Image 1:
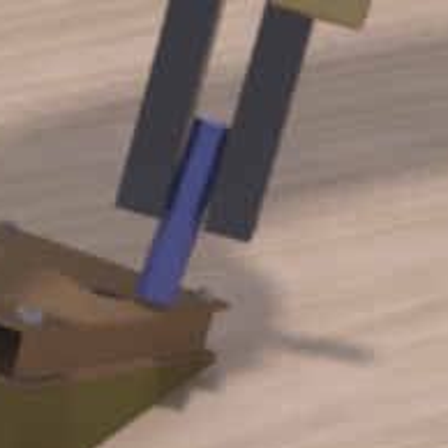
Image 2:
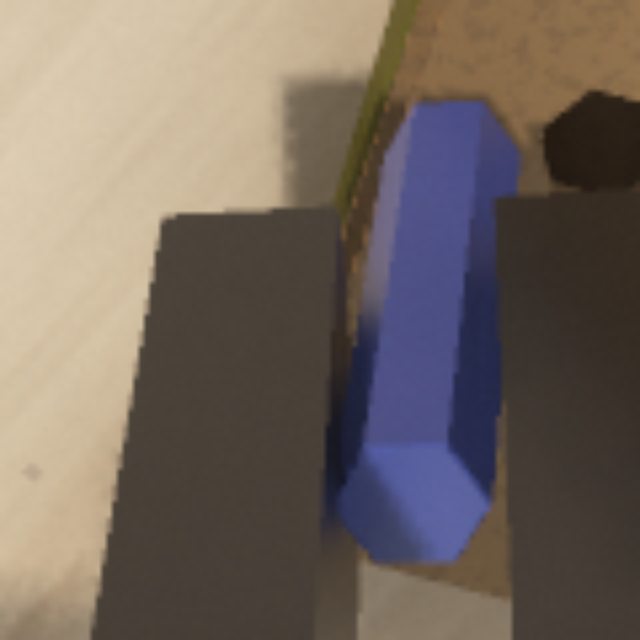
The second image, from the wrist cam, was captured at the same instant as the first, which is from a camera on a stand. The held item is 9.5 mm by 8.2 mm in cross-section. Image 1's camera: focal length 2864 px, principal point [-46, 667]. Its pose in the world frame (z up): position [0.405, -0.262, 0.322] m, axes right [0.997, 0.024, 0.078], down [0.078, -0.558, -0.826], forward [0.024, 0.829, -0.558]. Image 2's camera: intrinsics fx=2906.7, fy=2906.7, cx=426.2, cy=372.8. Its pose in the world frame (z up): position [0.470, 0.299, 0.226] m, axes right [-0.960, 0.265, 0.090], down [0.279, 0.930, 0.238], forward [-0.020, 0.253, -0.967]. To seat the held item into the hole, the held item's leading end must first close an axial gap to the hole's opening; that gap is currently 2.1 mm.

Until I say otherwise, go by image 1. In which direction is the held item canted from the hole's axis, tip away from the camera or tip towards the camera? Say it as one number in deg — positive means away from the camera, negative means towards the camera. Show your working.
If it were straight, the held item would be seen about 79° from end-on
It's seen about 81° from end-on
Its tail end leans 81 - 79 = 2° away from the camera, so its tip points towards the camera
Final answer: -2
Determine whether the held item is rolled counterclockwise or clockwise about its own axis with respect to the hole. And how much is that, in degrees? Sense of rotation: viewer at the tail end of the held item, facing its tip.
Counterclockwise, 21°
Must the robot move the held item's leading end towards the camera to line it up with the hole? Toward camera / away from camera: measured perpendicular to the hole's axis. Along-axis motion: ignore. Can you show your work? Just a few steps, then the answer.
Image 1: tip at [153, 298], hole at [107, 294]
Image 2: tip at [452, 154], hole at [605, 150]
Let g be the gap along the axis, d the offset away from image 1's camera, and s the offset to the right in image 1
s ≈ 10.6 mm
In image 1 it looks 1.7 mm out along the axis: 0.98 g + 0.19 d = 1.7
In image 2 it looks -1.1 mm out along the axis: 0.44 g + 0.9 d - 0.01 s = -1.1
Solving: g = 2.2 mm, d = -2.2 mm
Final answer: No
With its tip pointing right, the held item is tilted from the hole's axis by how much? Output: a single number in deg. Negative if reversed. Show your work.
Tip at [153, 298]
30 mm back along its center line: [196, 175]
If it were straight, that would be at [188, 173]
The difference has a component of 9.0 px right
At about 4.38 px/mm, that's 9.0 / 4.38 = 2.1 mm
Its tail end leans asin(2.1 / 30) = 4° that way, so its tip points left
Final answer: -4
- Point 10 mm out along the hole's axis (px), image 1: [118, 253]
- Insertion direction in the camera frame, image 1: [-0.24, 0.92, 0.32]
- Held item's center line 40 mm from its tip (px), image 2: [413, 480]
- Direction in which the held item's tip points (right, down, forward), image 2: [0.06, -0.54, 0.84]
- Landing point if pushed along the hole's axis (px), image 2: [452, 140]
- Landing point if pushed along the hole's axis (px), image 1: [151, 307]
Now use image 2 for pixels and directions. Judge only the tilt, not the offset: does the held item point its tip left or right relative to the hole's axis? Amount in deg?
Right, 4°
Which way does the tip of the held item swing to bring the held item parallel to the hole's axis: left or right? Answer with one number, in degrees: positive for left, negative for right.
+4
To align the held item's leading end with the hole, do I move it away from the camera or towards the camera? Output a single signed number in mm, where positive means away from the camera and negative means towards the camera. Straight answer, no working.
+1.6
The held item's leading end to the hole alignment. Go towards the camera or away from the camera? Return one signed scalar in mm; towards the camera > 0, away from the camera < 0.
-1.6
